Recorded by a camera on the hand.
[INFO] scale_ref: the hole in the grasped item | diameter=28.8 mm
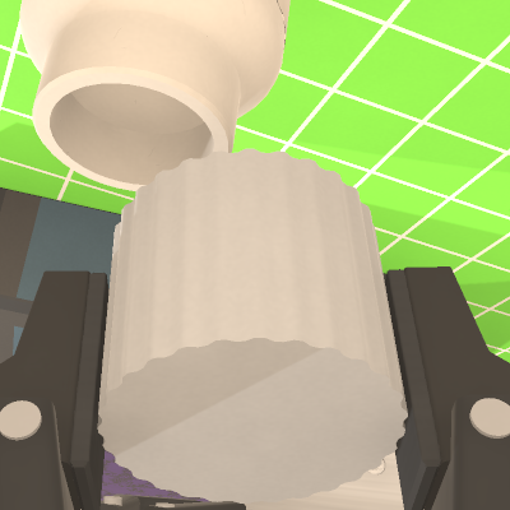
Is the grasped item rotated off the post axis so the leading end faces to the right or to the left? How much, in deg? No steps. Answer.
left, 6°

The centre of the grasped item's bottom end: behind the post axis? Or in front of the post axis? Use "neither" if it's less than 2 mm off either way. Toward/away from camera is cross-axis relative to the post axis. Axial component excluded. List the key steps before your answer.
Leading end at (243, 249), post at (131, 138)
Gap along the axis ≈ 13.4 mm
Pushed straight on, it lands at (254, 165)
Its miss has a component of 6.2 px away from the viewer
Scale that way ≈ 4.19 px/mm
Offset = 6.2 / 4.19 = 1.5 mm
Final answer: neither

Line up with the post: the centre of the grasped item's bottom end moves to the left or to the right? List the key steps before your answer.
Leading end at (243, 249), post at (131, 138)
Gap along the axis ≈ 13.4 mm
Pushed straight on, it lands at (254, 165)
Its miss has a component of 125.3 px to the right
Scale that way ≈ 7.23 px/mm
Offset = 125.3 / 7.23 = 17.3 mm
Final answer: left

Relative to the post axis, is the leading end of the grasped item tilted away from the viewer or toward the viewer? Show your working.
If it were straight, the grasped item would be seen about 61° from end-on
It's seen about 47° from end-on
Its back end leans 61 - 47 = 14° toward the viewer, so its leading end points away from the viewer
Final answer: away
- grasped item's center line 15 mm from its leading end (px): (247, 338)
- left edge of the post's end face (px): (35, 122)
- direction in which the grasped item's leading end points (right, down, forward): [0.02, -0.76, 0.65]
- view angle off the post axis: 55°
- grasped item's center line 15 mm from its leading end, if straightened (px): (230, 352)
